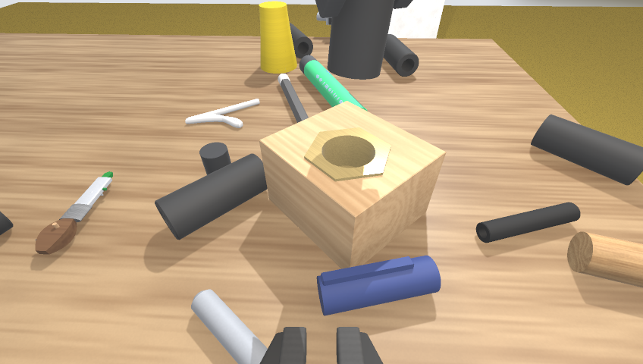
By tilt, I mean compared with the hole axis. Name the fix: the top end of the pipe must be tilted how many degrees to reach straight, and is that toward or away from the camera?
6.3 degrees toward the camera

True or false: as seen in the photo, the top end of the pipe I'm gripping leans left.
False

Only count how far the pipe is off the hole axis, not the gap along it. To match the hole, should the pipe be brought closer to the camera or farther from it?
Closer

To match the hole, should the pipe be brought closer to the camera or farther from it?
Closer
